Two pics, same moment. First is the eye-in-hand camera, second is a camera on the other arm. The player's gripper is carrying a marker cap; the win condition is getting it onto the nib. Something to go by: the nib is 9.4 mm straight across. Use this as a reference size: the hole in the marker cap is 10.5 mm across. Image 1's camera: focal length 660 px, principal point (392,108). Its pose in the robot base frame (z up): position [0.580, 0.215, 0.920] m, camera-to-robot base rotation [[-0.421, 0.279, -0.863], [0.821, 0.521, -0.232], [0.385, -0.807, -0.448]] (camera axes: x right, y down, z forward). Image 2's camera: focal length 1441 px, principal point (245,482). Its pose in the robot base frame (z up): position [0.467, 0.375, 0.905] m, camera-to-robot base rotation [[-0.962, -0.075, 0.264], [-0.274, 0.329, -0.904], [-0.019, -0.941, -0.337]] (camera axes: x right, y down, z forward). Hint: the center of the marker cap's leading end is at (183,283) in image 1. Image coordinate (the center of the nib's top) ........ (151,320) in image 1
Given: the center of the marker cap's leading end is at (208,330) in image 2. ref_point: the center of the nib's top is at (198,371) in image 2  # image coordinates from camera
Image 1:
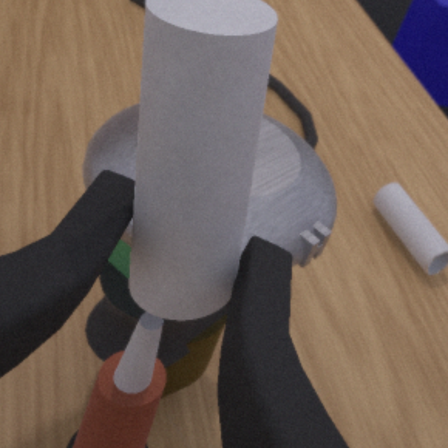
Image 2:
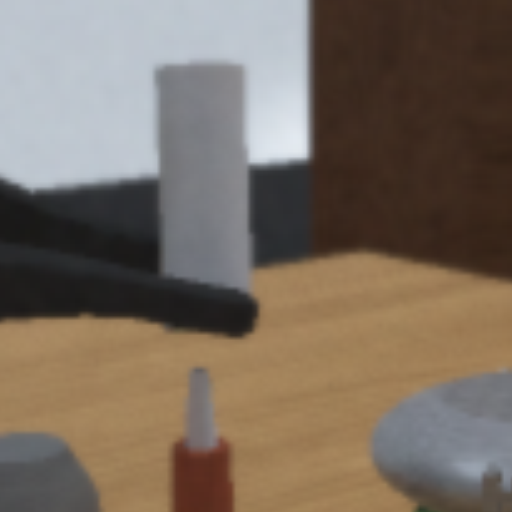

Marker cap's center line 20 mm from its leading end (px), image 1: (198,144)
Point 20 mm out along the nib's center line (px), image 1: (192,199)
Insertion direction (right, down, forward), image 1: [-0.39, 0.81, 0.45]
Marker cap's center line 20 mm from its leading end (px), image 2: (203,185)
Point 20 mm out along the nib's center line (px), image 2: (194,231)
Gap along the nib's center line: 0.0063 m
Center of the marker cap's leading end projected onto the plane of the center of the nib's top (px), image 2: (210,374)
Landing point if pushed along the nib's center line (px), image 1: (171,317)
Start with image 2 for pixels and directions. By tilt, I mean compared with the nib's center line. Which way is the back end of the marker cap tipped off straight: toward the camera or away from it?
The back end is tipped away from the camera.
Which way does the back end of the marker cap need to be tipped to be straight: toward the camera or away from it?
The back end needs to be tipped toward the camera.
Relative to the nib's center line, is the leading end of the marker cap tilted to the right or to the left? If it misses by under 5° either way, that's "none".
none
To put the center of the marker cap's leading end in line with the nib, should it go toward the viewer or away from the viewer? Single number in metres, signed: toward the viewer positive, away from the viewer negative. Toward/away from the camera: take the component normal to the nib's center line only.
-0.0018
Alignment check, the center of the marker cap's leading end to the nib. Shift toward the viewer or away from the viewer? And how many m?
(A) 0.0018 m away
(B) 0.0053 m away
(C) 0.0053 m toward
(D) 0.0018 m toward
A
